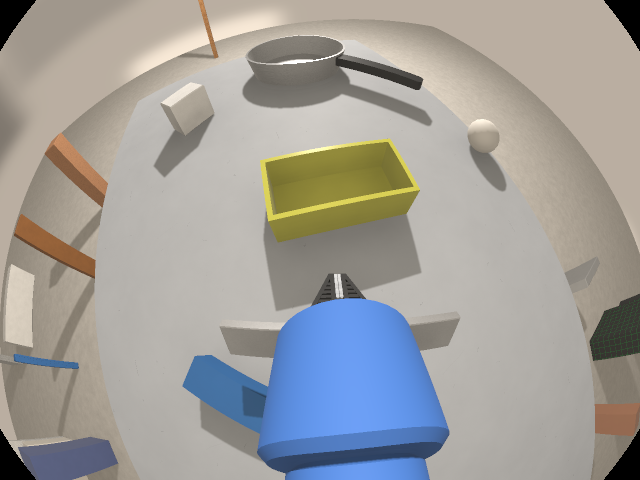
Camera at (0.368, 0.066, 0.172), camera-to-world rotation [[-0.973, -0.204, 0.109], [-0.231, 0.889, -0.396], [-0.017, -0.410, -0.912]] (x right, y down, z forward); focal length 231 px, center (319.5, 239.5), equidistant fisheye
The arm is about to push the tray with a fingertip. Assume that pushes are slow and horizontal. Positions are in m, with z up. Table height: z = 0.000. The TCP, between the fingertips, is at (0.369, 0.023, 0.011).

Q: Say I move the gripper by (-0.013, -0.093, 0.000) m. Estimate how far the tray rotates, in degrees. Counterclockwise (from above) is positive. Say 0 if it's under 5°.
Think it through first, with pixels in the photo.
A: The push goes from (336, 278) to (371, 181).
In the photo, it goes mostly up.
The center of mass is at (336, 189).
The push's line passes right of the center of mass.
Pushing up, right of the center of mass, turns it counterclockwise.
Answer: 30

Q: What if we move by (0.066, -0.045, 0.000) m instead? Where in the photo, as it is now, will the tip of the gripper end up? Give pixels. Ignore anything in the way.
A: (270, 209)

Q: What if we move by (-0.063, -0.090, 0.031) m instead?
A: (437, 174)

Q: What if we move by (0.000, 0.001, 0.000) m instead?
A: (336, 279)
